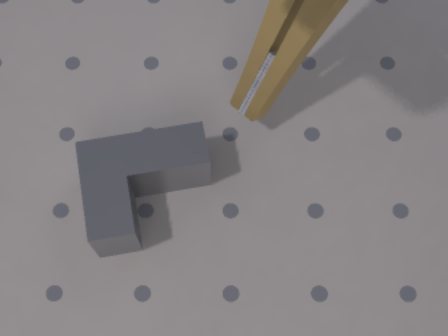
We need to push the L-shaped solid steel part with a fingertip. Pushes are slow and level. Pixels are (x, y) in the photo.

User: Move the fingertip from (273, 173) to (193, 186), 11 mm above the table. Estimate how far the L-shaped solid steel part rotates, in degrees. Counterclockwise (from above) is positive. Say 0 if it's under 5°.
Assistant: 0
